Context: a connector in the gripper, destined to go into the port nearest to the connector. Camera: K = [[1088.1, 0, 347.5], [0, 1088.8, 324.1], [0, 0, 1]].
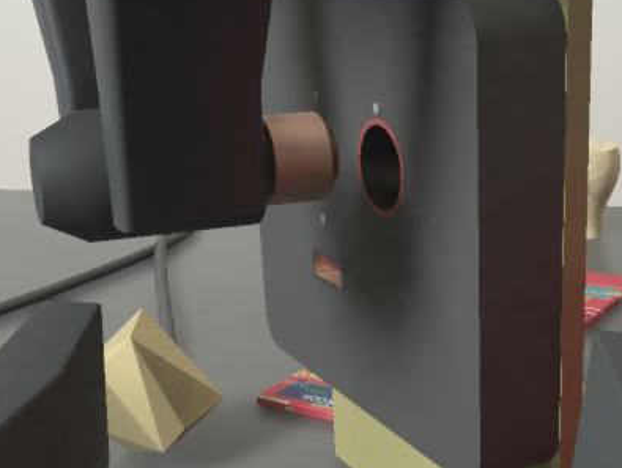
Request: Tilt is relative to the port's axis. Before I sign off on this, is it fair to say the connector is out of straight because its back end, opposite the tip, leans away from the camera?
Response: Yes

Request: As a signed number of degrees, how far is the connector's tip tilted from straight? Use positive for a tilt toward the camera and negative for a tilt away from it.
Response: +4°

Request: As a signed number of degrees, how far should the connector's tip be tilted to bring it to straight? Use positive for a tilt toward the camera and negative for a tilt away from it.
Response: -4°

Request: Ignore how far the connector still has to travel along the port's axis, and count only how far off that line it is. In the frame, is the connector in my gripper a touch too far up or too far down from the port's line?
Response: up

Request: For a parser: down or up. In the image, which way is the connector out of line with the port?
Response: up

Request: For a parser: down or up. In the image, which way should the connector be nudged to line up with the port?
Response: down

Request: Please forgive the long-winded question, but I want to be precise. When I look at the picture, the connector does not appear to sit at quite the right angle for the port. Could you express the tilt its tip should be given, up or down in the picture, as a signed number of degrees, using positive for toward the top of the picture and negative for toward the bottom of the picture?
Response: +3°

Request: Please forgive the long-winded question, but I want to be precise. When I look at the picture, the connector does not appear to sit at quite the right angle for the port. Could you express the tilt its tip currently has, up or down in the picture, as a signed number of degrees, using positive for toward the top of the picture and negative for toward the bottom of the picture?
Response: -3°
